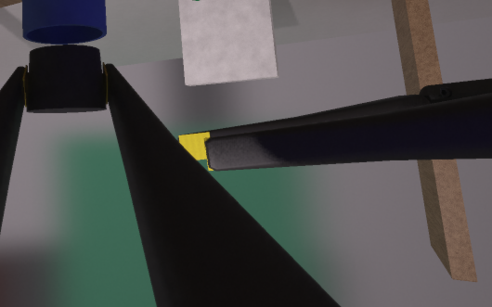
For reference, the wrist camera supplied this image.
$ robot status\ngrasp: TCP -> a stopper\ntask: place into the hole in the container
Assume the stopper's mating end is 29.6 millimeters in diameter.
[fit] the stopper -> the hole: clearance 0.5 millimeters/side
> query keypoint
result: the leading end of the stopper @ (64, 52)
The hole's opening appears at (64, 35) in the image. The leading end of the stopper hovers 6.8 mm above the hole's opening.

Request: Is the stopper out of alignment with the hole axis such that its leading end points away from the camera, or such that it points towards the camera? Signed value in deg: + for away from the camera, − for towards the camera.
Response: 0
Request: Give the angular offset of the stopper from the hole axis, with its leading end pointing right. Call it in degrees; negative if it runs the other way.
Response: 0
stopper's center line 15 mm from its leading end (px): (65, 89)
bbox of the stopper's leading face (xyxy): [29, 44, 99, 58]
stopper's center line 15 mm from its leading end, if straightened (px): (65, 89)
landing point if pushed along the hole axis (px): (64, 35)
